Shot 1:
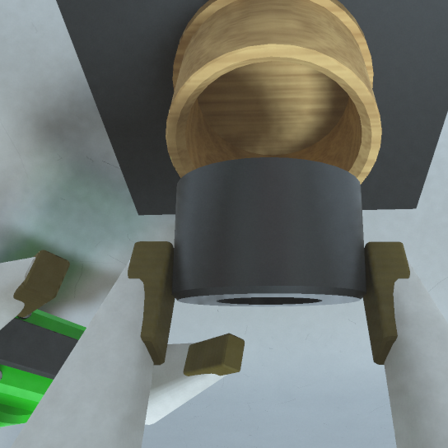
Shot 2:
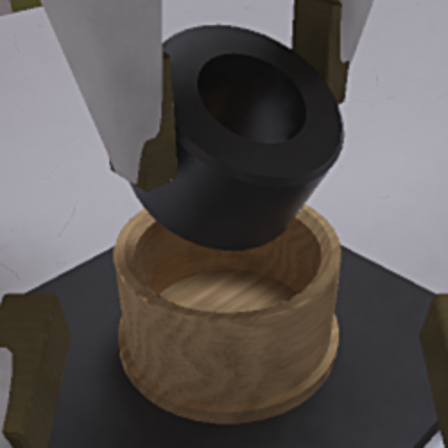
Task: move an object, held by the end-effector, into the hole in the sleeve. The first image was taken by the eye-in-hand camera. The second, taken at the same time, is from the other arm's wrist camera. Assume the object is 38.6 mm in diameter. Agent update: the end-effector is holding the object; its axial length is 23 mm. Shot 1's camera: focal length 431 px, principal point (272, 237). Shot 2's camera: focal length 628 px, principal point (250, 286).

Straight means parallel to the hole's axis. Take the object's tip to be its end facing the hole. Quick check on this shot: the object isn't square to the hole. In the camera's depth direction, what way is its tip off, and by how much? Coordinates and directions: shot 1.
Toward the camera, 28°
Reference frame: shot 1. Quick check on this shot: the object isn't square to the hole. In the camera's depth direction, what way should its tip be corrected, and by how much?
Away from the camera, 28°
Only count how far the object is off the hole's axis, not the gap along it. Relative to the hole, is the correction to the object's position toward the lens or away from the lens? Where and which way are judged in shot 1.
Away from the lens
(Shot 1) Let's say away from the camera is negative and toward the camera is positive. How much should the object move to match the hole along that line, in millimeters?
-2.5 mm
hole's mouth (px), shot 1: (273, 150)
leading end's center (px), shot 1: (268, 193)
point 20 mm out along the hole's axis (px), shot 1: (274, 208)
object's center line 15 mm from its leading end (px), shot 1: (269, 262)
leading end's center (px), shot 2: (215, 173)
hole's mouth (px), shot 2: (228, 243)
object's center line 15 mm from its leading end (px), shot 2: (239, 125)
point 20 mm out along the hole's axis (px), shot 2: (227, 165)
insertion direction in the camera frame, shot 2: [-0.02, 0.77, 0.64]
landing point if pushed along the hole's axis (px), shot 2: (217, 240)
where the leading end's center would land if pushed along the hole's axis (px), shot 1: (268, 141)
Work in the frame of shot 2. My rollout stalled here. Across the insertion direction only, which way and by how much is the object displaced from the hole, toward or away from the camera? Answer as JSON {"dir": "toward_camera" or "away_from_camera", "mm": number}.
{"dir": "away_from_camera", "mm": 1.0}
